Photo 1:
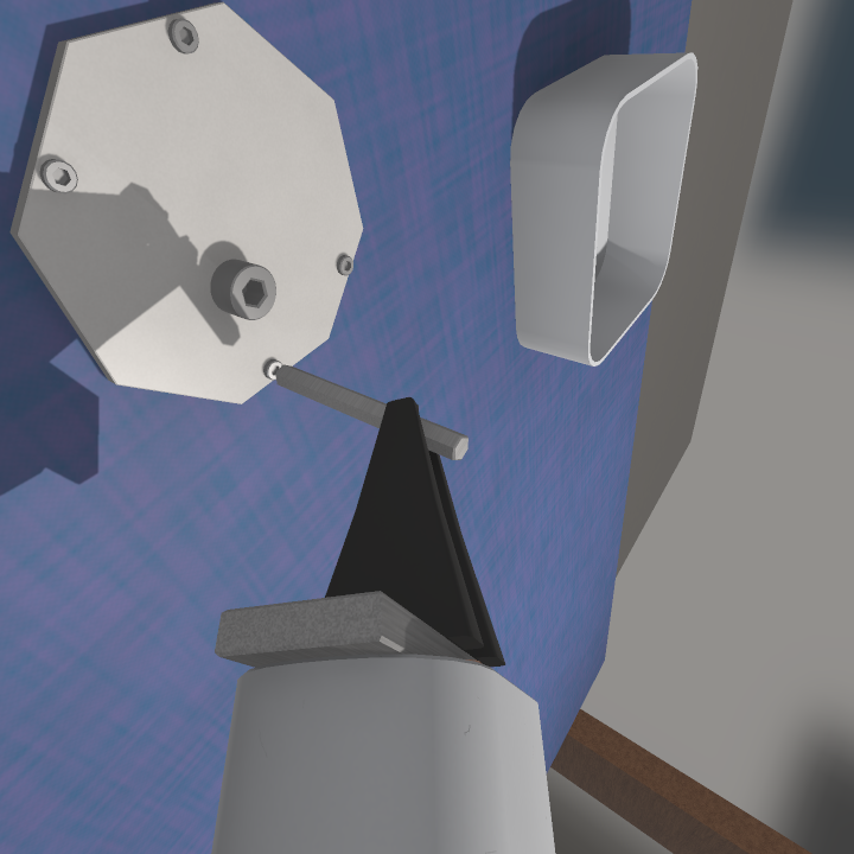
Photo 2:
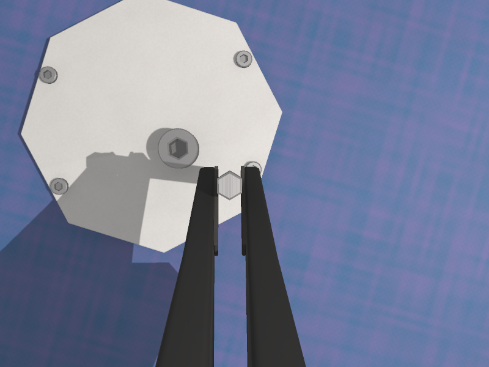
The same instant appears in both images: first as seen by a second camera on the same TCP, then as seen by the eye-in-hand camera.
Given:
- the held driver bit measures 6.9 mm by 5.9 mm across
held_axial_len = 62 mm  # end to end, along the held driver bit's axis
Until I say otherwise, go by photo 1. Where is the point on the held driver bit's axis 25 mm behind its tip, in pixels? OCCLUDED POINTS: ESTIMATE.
[346, 400]
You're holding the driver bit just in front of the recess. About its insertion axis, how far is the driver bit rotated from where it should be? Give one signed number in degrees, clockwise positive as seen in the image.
+5°
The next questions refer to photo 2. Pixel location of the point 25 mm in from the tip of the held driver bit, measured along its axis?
[229, 181]
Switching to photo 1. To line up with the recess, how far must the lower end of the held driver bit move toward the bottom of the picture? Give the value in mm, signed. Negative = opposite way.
-18.5
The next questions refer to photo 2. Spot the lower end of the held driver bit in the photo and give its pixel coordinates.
[229, 179]
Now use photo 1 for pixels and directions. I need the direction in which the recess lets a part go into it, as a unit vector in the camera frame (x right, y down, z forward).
[-0.79, -0.32, 0.52]
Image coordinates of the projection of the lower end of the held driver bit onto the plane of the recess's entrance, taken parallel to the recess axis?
[267, 368]
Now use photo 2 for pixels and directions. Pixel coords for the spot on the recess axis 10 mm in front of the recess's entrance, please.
[174, 147]
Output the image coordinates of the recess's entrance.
[177, 148]
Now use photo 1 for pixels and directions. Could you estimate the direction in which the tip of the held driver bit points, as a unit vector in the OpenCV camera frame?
[-0.79, -0.32, 0.52]
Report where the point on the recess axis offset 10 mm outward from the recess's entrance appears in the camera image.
[279, 300]
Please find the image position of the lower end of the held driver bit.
[283, 374]
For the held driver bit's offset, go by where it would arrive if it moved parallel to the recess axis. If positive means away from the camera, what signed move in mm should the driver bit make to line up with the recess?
-12.6 mm
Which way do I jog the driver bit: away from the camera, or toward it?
toward
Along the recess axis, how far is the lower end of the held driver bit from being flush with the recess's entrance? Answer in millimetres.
7.0 mm
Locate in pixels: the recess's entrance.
[255, 293]
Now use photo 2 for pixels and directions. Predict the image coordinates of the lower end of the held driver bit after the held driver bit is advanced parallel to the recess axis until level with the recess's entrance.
[229, 179]
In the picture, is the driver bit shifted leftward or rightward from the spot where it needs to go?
It's shifted rightward.
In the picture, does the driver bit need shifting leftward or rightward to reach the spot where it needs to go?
It needs shifting leftward.
